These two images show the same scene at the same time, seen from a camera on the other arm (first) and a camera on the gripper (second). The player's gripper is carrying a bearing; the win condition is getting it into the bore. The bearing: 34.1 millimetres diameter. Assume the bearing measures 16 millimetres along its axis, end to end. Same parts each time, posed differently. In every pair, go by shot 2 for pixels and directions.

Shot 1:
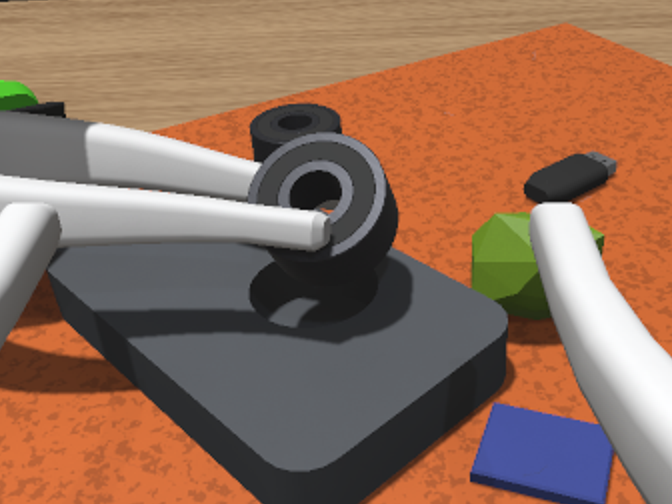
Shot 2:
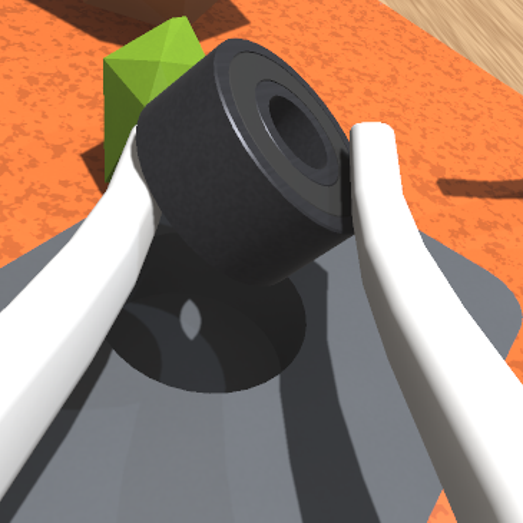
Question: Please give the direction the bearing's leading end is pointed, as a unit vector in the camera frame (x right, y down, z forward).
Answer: [-0.76, 0.53, 0.37]

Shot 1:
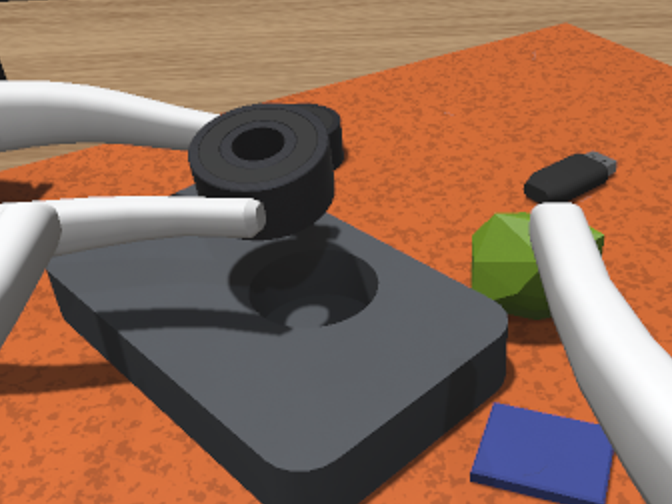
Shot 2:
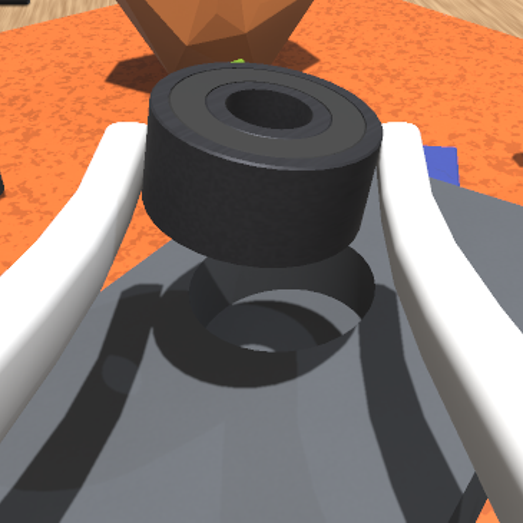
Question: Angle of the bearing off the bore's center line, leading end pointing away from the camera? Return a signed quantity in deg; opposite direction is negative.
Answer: -1
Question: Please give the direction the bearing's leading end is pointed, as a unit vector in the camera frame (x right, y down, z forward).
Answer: [-0.19, 0.86, 0.47]

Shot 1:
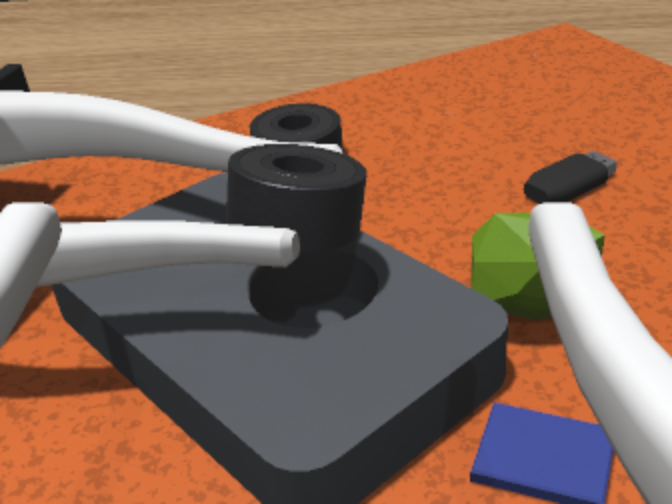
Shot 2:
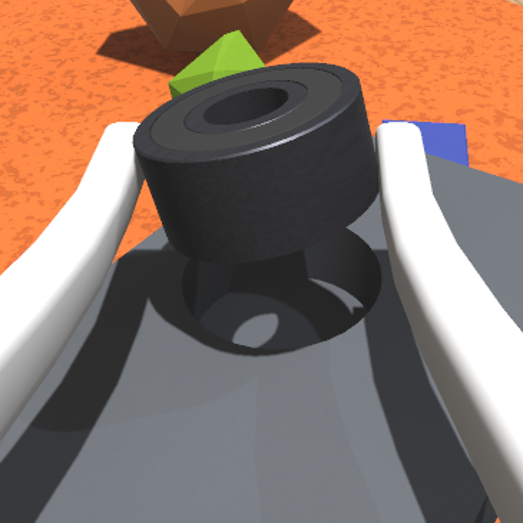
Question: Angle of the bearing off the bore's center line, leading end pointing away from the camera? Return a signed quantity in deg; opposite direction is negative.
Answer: -8
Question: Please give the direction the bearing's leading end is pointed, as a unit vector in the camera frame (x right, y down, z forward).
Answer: [0.22, 0.88, 0.43]

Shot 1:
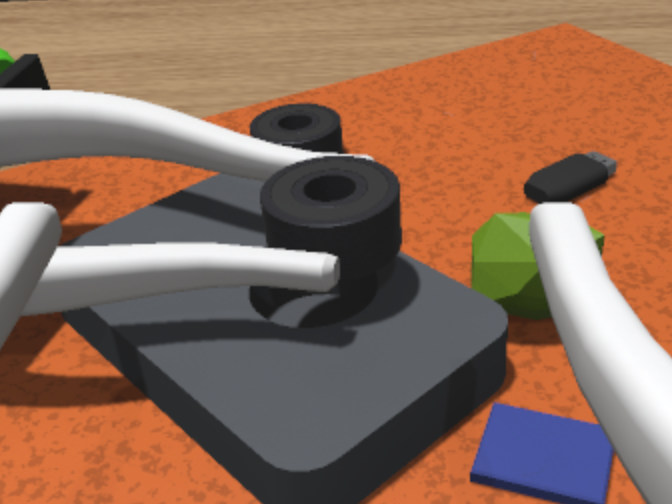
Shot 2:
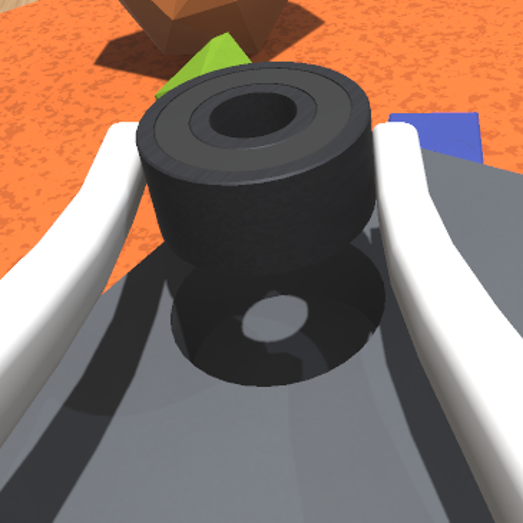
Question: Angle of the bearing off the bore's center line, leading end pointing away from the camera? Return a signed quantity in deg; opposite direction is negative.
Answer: 0
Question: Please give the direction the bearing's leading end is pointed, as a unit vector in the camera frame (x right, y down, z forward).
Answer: [0.09, 0.82, 0.56]

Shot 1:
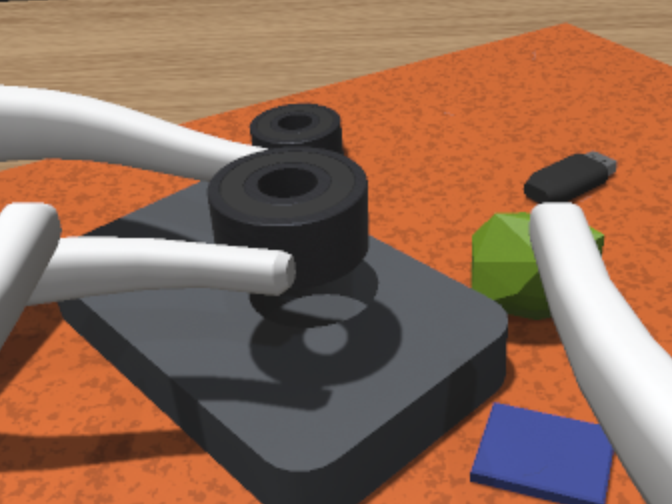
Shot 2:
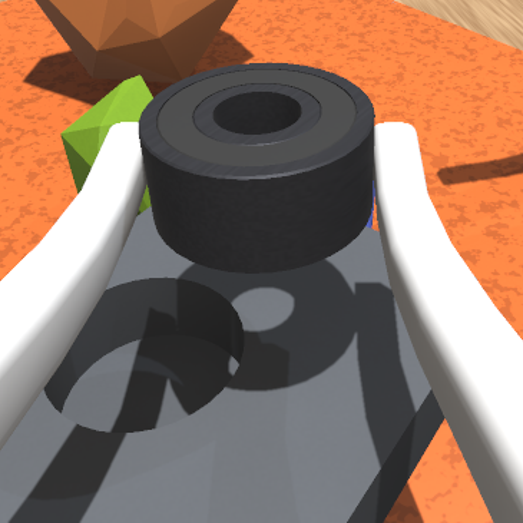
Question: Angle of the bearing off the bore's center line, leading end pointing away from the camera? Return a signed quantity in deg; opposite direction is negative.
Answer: -2
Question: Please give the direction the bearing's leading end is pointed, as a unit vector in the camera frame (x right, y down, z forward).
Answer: [0.01, 0.84, 0.54]
